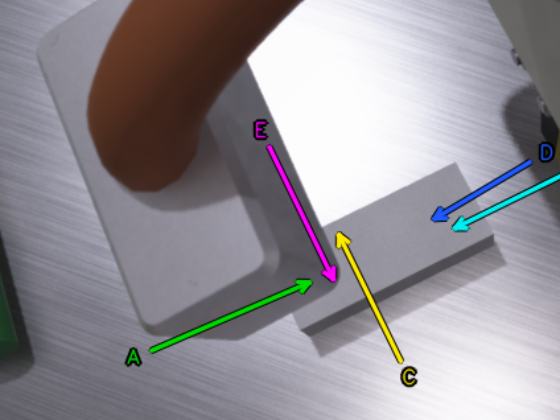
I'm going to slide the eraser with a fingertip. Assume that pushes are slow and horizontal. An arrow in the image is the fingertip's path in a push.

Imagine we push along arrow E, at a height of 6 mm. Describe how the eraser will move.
It slides, and turns counterclockwise by about 45° (seen from above).
